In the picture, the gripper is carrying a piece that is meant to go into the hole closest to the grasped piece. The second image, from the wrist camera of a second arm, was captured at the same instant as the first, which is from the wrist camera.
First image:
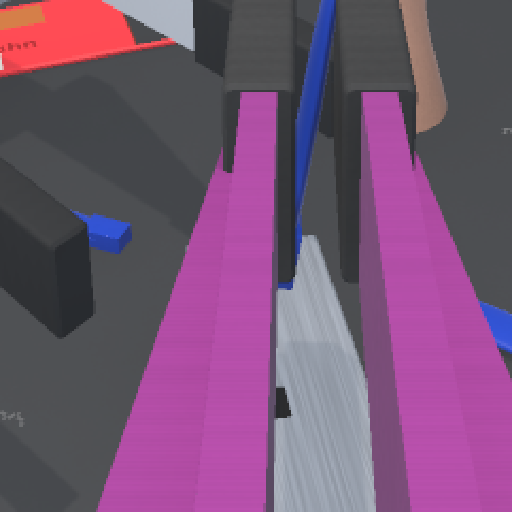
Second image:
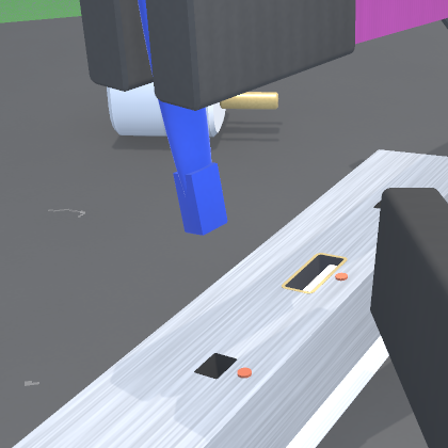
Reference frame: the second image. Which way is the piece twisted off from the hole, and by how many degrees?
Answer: Clockwise, 9.0°
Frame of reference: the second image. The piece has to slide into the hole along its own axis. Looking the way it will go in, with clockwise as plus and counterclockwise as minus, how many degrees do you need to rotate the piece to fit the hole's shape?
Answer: -9.0°
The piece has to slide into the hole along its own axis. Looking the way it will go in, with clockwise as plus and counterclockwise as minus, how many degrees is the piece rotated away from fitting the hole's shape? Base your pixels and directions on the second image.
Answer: +9.0°
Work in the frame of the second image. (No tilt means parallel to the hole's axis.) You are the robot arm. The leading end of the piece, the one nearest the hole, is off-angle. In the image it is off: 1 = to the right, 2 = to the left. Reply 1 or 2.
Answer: 1
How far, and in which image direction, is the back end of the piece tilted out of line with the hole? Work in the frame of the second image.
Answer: 3.3° to the left
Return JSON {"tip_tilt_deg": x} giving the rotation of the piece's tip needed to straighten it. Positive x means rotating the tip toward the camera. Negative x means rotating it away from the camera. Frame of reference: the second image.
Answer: {"tip_tilt_deg": -5.1}
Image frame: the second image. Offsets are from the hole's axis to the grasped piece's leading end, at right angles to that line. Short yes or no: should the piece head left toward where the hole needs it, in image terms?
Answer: Yes
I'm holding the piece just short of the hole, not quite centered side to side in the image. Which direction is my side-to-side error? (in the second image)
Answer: Rightward.
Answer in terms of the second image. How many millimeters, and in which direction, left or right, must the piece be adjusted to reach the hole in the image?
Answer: 1.2 mm, left
